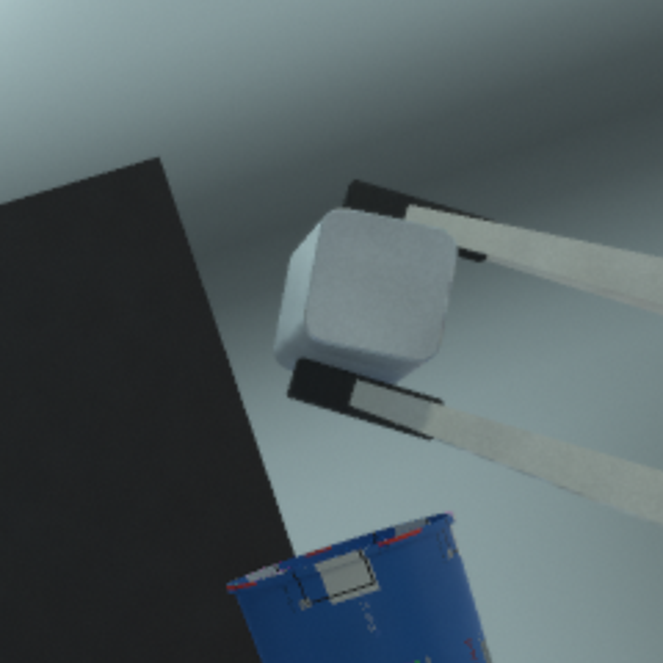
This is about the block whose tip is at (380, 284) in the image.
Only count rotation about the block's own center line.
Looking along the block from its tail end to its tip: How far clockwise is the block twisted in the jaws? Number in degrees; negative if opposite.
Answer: 5.4
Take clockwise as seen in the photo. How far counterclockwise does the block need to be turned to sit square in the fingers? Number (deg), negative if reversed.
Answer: -5.4
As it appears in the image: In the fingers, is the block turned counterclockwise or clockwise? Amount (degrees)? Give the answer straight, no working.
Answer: 5.4° counterclockwise
